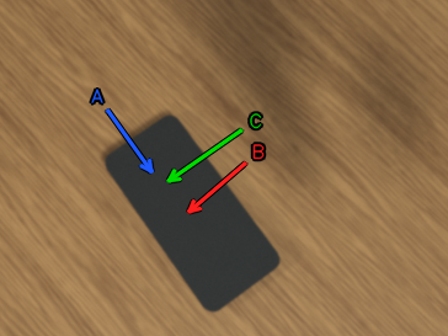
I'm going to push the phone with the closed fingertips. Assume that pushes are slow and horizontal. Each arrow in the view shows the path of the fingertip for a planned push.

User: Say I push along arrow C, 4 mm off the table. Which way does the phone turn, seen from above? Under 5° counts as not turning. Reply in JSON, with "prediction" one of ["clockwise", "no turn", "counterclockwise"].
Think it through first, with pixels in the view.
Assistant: The push goes from (241, 130) to (169, 180).
In the view, it goes mostly left.
The center of mass is at (190, 210).
The push's line passes above the center of mass.
Pushing left, above the center of mass, turns it counterclockwise.
Answer: {"prediction": "counterclockwise"}
